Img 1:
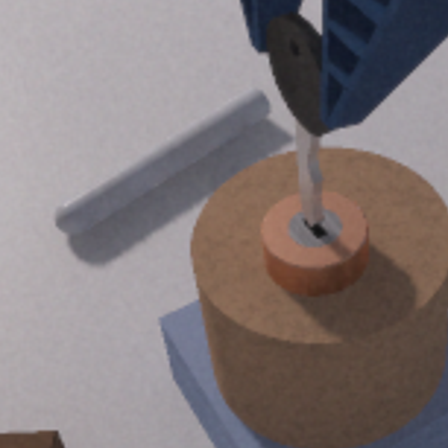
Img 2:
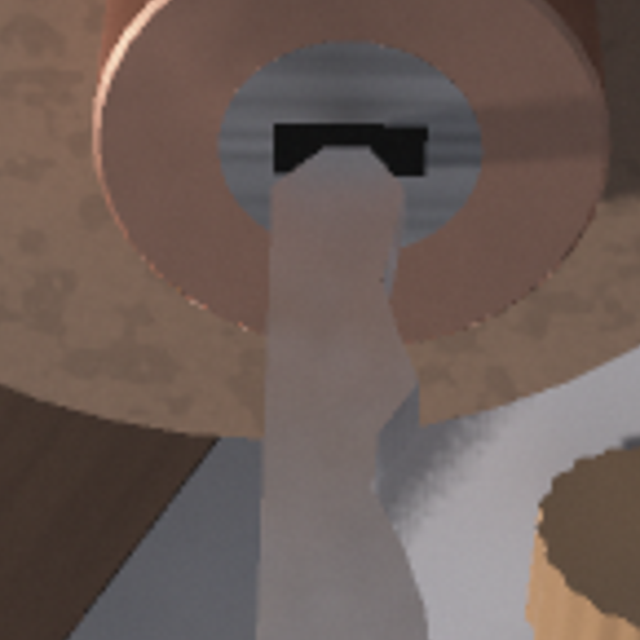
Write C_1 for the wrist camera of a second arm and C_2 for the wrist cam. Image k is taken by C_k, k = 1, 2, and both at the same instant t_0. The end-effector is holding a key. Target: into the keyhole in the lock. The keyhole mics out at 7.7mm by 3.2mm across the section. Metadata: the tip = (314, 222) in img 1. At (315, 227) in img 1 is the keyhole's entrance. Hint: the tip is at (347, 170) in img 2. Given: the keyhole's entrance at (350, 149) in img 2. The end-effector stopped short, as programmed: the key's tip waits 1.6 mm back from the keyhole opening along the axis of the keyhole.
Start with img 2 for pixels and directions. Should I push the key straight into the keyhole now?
Yes. It's lined up and straight, so guide it straight in.
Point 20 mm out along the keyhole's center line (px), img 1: (311, 168)
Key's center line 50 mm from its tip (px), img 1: (303, 59)
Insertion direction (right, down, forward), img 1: [-0.03, 0.73, 0.68]
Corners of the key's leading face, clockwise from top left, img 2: (325, 147), (369, 148), (368, 193), (325, 192)
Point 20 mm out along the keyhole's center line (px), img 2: (349, 435)
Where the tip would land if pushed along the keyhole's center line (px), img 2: (347, 149)
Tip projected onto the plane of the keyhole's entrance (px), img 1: (314, 226)

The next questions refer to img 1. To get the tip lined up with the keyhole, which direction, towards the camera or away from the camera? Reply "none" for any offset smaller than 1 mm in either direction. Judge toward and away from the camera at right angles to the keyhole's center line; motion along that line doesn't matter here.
none
